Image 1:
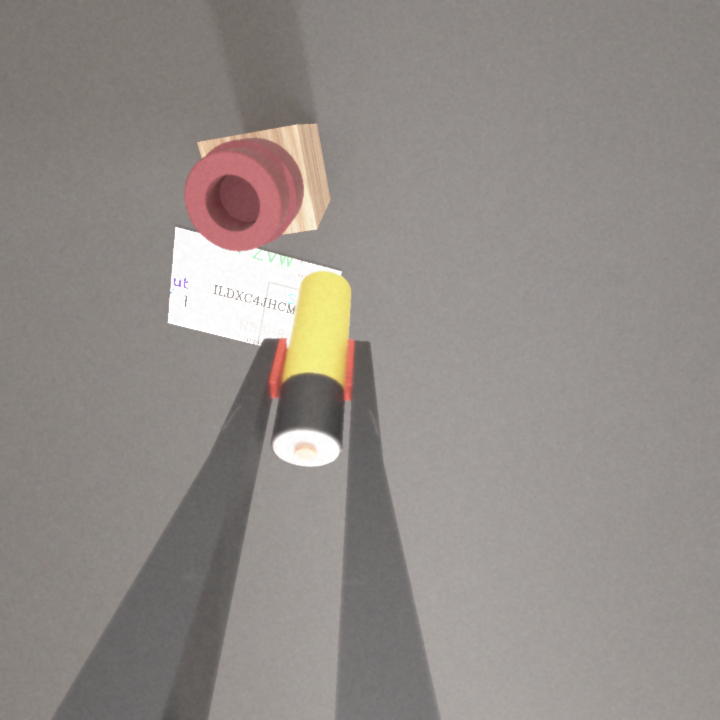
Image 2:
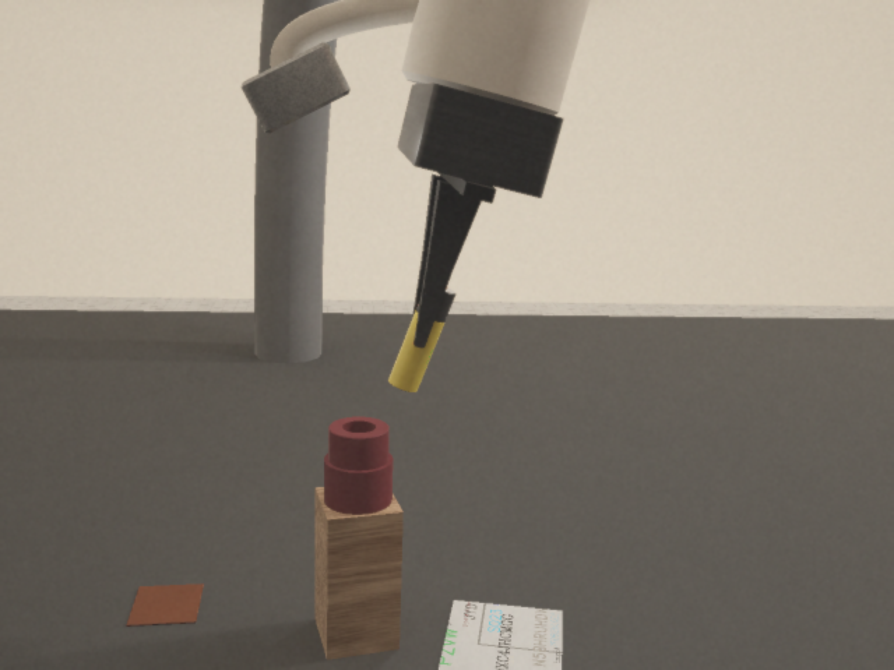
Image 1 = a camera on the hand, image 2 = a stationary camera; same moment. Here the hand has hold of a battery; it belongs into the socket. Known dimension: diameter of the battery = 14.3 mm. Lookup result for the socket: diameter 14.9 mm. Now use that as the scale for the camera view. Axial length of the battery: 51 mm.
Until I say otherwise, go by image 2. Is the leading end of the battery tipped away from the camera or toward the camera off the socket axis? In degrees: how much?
toward, 1.0 degrees
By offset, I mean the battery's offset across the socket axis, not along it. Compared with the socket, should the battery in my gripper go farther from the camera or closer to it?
It should go closer to the camera.
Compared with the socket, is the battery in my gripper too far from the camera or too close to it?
It's too far from the camera.
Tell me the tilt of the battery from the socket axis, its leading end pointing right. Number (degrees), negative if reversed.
-19.5
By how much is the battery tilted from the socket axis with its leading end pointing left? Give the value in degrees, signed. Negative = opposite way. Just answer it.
19.5
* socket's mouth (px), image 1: (232, 203)
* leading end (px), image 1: (325, 291)
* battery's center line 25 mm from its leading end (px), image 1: (317, 357)
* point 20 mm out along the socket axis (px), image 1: (210, 217)
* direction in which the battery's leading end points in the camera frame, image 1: [0.02, -0.73, 0.68]
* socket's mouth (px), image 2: (359, 426)
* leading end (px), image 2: (402, 386)
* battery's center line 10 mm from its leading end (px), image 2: (410, 366)
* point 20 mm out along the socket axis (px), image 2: (359, 383)
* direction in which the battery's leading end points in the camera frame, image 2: [-0.37, 0.91, 0.21]
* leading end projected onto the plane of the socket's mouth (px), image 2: (402, 406)
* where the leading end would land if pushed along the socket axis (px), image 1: (327, 279)
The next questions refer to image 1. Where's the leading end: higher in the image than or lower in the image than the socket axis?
lower
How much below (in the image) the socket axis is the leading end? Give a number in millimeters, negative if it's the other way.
21.2
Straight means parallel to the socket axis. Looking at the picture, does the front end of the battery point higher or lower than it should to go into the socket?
higher
